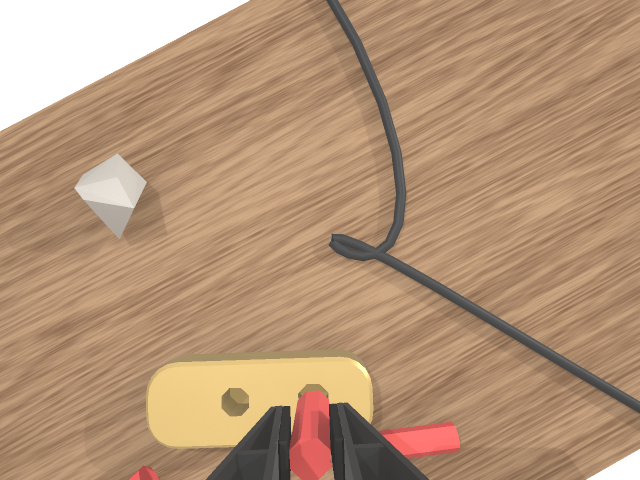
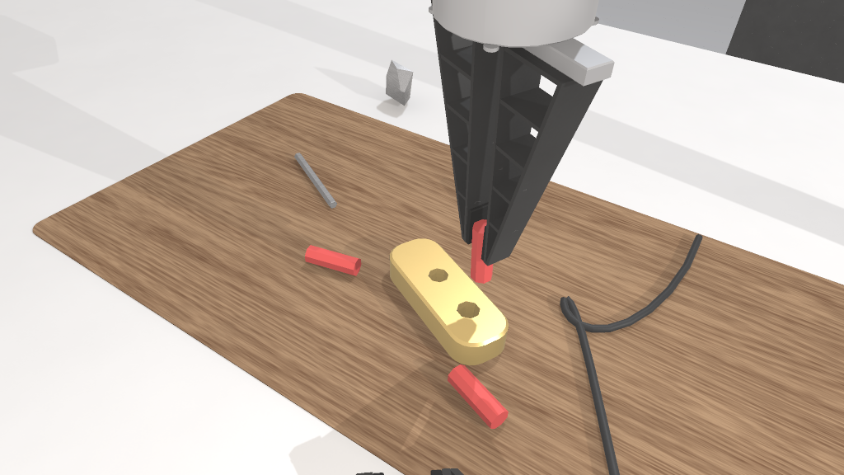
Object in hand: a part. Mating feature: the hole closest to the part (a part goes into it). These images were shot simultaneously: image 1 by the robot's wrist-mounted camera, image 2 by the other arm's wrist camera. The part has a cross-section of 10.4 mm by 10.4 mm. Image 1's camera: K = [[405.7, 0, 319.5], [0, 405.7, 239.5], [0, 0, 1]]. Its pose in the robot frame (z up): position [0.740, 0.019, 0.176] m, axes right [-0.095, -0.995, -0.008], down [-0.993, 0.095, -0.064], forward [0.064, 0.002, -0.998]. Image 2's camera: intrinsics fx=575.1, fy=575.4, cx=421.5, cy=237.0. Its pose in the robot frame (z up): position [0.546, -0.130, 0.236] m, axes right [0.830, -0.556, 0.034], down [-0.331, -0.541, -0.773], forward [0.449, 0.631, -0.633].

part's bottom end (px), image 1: (313, 406)
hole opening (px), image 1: (313, 399)
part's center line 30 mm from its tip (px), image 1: (310, 454)
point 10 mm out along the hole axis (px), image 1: (312, 408)
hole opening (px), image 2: (468, 309)
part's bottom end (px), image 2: (481, 275)
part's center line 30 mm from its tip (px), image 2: (484, 230)
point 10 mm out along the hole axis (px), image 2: (470, 296)
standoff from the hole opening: 22.9 mm
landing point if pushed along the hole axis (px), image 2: (477, 307)
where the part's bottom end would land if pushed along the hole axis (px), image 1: (315, 386)

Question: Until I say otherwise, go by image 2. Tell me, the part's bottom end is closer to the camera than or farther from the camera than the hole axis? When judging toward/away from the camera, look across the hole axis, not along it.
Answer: farther

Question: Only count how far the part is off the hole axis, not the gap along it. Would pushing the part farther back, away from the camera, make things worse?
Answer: Yes

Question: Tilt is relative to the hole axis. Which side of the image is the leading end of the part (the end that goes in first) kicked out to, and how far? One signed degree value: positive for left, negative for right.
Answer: -3°

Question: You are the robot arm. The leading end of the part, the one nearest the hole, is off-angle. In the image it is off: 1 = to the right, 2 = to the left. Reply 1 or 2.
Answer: 1

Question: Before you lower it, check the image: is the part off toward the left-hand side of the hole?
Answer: No

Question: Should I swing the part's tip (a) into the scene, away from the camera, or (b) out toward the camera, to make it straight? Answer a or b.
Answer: b

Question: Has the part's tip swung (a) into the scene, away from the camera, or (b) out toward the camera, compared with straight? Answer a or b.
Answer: a
